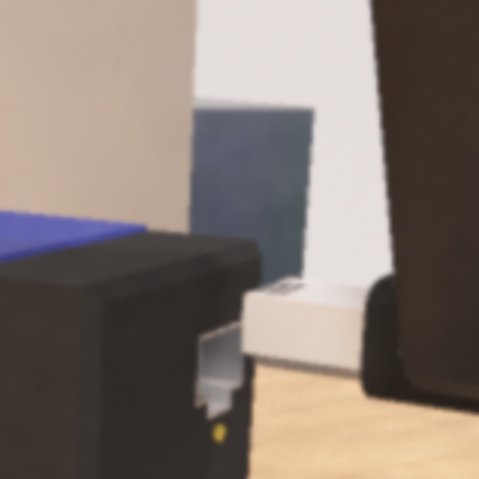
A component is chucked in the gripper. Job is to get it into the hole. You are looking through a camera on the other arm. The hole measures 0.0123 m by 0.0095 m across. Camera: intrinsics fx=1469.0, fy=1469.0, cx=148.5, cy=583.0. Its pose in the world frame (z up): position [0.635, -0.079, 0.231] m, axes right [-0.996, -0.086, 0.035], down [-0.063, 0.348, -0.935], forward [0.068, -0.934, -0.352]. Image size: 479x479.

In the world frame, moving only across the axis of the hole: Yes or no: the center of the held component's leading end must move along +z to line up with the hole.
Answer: no

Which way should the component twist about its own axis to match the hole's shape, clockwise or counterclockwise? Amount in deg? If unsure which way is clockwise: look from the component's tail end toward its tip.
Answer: clockwise, 2 deg

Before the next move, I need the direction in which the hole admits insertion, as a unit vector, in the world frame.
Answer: [0.93, -0.37, 0.00]

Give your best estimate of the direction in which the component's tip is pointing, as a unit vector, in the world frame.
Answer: [0.90, -0.43, 0.00]

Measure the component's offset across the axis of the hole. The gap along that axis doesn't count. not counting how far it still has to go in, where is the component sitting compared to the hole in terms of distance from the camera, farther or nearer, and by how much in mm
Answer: nearer, 1.6 mm

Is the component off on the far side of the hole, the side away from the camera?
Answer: No

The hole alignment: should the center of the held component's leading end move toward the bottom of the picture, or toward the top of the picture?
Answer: down

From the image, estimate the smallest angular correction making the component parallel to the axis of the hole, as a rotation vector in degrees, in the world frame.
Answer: [0, 0, 4]

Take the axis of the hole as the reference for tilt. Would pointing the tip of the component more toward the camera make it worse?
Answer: No

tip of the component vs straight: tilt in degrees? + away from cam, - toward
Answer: +3°

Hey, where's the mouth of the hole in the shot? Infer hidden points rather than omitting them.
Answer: (221, 362)

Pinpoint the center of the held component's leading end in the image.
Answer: (264, 314)

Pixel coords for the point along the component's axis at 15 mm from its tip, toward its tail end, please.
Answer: (385, 330)

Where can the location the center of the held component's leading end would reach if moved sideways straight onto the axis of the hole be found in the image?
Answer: (262, 367)

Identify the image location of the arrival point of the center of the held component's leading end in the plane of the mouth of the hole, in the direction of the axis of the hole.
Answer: (223, 309)
